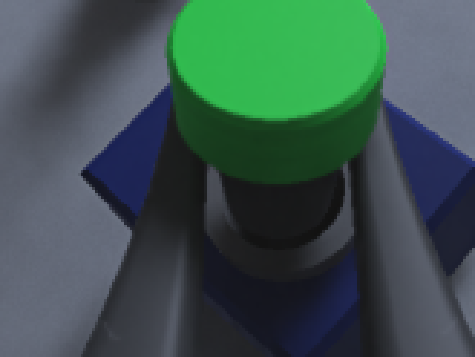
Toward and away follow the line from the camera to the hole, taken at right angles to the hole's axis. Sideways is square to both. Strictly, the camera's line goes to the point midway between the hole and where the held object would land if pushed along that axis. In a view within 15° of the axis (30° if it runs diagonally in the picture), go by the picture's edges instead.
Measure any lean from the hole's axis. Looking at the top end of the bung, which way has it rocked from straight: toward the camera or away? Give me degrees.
Away from the camera, 6°
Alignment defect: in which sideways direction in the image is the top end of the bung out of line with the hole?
Right
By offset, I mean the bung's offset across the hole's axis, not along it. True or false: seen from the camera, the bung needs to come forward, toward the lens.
False
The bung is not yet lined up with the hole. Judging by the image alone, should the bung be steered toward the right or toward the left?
Toward the right
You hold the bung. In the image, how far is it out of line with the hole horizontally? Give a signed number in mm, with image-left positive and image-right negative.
+0.8 mm
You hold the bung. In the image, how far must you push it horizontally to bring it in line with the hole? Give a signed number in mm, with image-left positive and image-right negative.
-0.8 mm
